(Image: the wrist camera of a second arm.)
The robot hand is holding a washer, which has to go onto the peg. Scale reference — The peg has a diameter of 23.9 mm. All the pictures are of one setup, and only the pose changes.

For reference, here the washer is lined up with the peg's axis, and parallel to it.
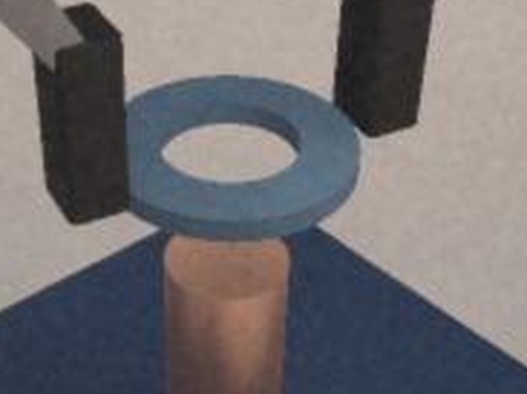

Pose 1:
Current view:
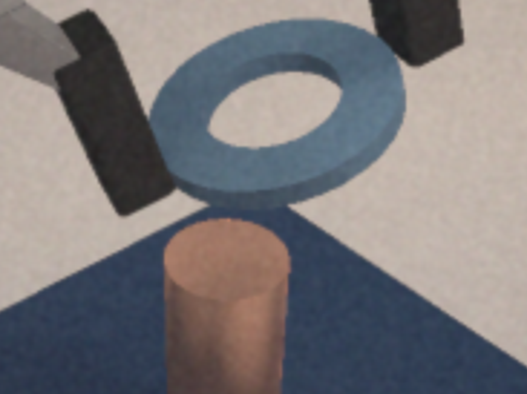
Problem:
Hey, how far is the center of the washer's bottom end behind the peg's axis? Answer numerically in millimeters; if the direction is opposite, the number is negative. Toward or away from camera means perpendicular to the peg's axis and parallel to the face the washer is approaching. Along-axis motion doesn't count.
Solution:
+6.0
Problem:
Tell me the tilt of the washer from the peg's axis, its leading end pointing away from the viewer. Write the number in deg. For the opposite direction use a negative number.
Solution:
+8
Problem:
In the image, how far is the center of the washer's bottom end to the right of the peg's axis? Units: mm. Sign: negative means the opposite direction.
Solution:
+8.2

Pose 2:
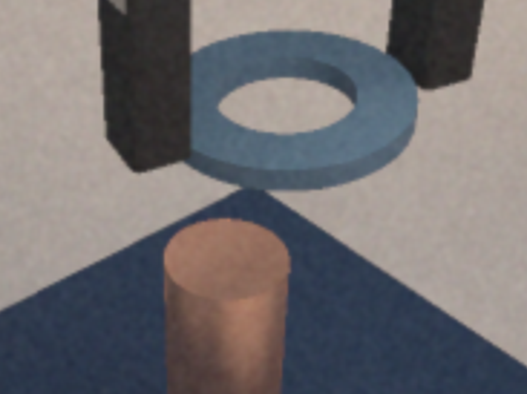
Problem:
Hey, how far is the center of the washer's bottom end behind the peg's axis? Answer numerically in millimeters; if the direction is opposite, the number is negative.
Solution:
+6.9
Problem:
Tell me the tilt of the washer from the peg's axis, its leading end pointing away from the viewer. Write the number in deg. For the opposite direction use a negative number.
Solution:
+1
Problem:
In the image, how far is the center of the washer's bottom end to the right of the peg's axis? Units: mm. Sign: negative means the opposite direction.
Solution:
+9.7

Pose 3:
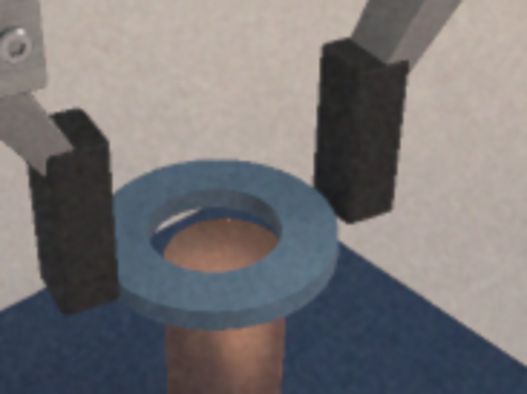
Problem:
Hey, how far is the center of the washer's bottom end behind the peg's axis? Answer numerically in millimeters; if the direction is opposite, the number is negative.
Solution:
-1.0
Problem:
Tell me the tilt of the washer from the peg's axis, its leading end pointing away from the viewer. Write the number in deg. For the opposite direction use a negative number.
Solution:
-1
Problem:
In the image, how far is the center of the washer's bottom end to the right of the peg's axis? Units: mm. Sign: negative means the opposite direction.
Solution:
-2.3

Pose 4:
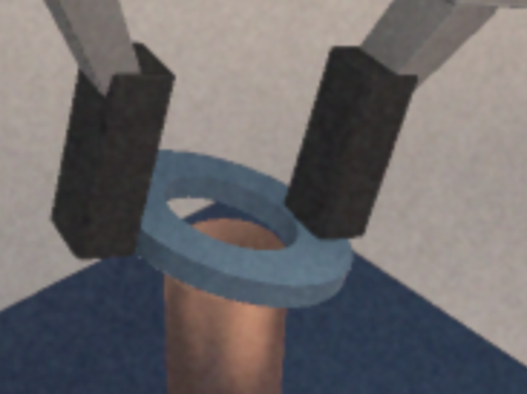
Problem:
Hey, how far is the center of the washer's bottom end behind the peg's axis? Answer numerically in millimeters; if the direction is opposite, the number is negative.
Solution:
-5.9
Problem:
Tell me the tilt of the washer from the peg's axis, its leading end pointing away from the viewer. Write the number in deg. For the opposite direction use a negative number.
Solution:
-12
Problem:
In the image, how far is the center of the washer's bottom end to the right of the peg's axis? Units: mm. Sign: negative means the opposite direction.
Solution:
-0.7

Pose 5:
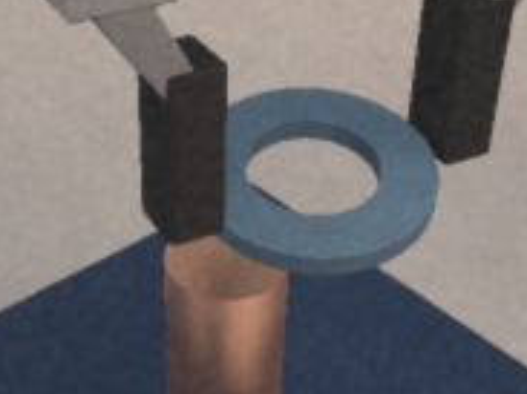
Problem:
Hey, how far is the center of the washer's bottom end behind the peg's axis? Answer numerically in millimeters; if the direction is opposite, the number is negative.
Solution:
+8.1
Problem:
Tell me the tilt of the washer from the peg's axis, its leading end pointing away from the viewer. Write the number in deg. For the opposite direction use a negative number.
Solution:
+8
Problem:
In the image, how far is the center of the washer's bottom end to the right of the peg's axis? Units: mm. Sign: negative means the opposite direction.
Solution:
+15.1

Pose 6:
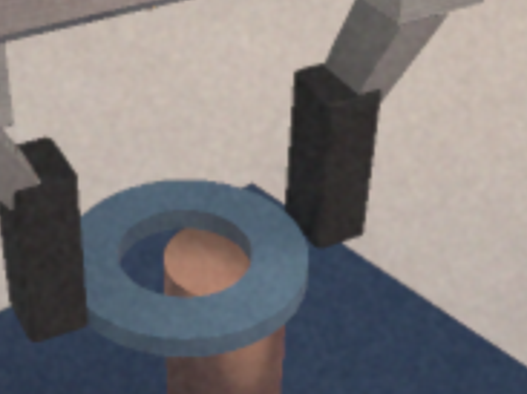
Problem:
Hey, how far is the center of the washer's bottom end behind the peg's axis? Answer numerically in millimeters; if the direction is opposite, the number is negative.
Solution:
-4.0
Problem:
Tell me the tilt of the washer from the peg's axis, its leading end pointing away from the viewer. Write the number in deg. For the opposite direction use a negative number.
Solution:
0
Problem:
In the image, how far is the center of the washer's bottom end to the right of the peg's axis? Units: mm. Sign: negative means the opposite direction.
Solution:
-7.9

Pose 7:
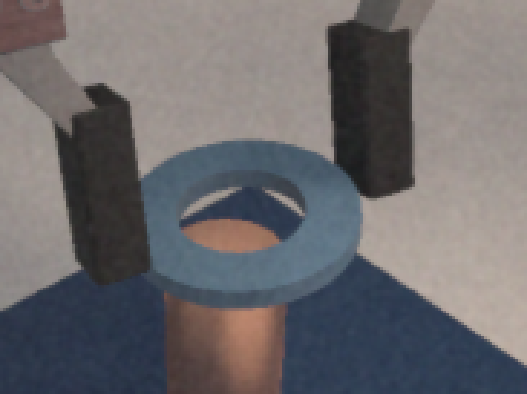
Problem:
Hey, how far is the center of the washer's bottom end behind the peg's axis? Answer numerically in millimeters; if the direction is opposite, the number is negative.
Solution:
+6.8
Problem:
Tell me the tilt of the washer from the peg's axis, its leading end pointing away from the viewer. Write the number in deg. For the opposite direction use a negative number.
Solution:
+2
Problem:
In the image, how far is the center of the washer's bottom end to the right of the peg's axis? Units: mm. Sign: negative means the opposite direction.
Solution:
+2.8
